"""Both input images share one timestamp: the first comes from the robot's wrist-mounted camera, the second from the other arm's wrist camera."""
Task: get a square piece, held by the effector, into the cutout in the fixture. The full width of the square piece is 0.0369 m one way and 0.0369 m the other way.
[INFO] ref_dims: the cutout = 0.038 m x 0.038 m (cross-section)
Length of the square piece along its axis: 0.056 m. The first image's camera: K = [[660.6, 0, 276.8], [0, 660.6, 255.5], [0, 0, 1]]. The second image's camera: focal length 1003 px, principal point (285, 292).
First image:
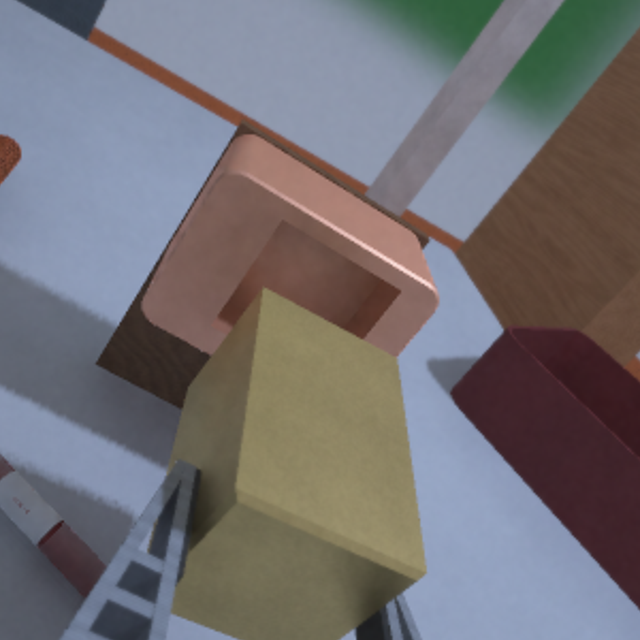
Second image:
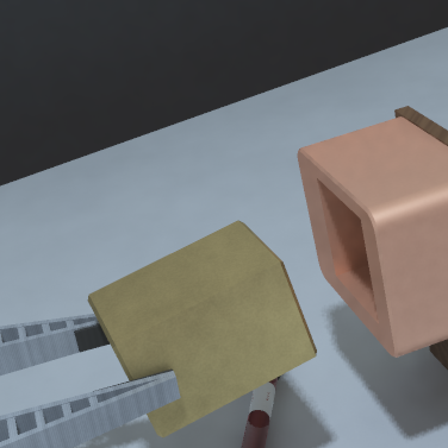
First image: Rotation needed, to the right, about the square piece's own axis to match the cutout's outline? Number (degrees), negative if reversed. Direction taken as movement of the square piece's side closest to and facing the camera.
0.0
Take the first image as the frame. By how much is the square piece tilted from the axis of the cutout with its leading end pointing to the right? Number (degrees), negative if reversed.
0.6
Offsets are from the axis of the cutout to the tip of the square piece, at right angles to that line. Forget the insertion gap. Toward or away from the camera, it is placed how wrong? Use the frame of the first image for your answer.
Too far away from the camera
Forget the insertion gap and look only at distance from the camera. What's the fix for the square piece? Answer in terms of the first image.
Move it toward the camera.
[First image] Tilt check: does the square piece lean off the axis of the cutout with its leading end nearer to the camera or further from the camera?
nearer
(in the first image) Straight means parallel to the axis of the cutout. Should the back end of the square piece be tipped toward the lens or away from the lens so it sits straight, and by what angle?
Toward the lens, 8.3°
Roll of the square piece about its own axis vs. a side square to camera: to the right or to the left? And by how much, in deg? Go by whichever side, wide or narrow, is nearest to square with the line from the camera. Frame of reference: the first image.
right, 29.1°
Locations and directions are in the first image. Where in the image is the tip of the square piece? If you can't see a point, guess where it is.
(290, 369)
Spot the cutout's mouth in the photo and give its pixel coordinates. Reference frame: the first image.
(304, 308)
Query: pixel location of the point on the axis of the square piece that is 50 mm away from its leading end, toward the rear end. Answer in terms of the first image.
(277, 558)
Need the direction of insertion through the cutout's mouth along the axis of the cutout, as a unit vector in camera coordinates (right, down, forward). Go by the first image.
[0.05, -0.41, 0.91]
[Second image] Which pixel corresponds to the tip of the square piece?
(279, 285)
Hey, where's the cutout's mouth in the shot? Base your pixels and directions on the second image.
(347, 249)
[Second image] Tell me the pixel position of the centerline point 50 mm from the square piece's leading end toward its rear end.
(140, 357)
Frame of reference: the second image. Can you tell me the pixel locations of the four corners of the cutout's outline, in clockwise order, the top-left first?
(316, 177), (360, 218), (379, 324), (335, 275)
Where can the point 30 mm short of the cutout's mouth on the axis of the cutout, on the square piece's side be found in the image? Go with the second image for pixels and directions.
(260, 278)
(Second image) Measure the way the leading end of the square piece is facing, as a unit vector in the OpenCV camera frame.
[0.87, -0.45, 0.18]
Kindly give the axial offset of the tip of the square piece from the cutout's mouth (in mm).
24.3 mm
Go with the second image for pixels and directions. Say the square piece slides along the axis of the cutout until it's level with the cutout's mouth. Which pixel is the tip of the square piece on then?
(348, 261)
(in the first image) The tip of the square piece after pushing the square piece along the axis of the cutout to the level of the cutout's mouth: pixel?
(292, 320)
